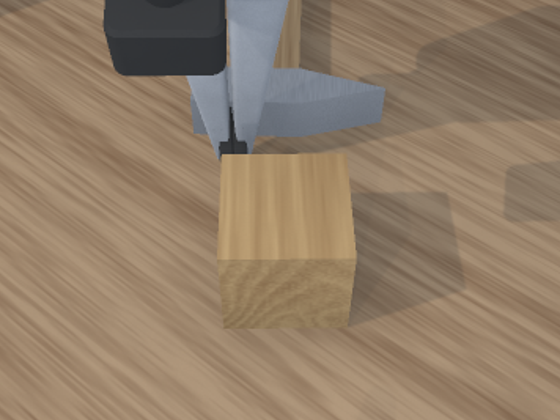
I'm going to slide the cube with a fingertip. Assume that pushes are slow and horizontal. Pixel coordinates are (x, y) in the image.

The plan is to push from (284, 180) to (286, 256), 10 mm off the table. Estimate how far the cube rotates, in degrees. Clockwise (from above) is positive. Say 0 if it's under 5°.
0
